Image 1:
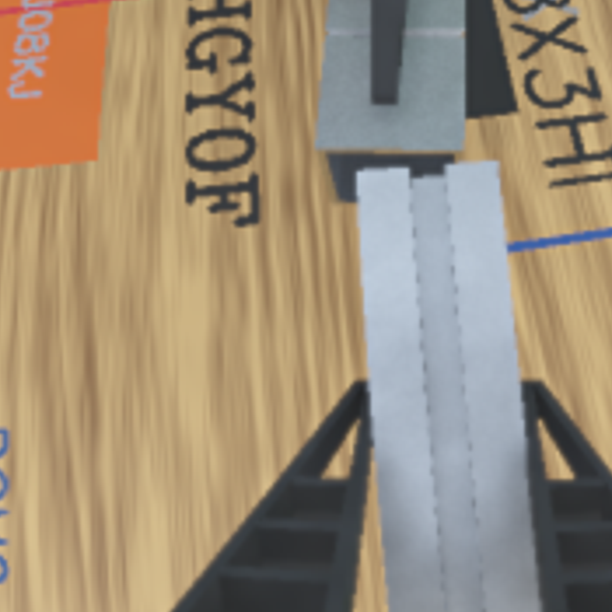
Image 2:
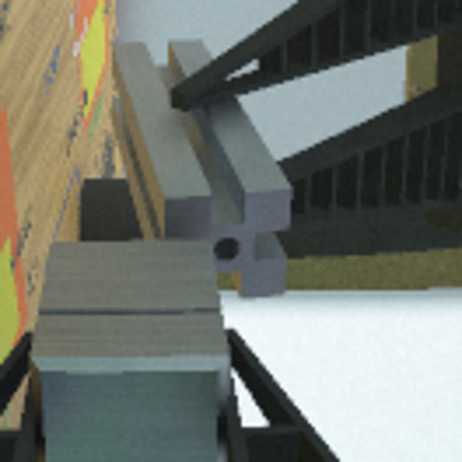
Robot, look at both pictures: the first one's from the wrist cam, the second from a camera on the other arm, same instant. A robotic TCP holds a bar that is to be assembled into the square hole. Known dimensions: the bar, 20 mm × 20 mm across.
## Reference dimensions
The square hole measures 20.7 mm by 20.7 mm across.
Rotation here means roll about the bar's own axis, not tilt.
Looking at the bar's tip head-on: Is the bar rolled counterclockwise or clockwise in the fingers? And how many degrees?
0°
